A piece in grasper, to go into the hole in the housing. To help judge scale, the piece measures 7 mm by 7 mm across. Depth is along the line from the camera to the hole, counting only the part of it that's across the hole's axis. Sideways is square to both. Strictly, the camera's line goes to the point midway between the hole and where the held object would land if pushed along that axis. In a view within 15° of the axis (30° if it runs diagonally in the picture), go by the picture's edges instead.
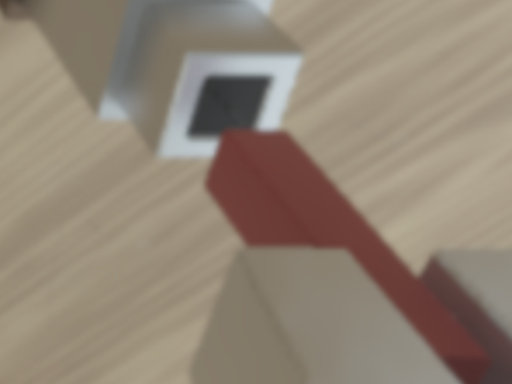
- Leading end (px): (245, 160)
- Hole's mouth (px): (229, 108)
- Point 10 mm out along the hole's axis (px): (270, 155)
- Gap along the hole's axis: 7.9 mm
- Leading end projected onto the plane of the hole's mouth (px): (215, 122)
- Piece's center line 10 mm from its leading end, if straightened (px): (288, 213)
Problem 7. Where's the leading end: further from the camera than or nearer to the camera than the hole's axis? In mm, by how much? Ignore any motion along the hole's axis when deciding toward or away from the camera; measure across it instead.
0.4 mm further
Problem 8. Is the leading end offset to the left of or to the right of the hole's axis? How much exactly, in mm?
2.0 mm left
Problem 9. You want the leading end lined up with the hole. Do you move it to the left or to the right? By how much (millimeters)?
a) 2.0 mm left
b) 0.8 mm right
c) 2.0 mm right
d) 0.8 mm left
c
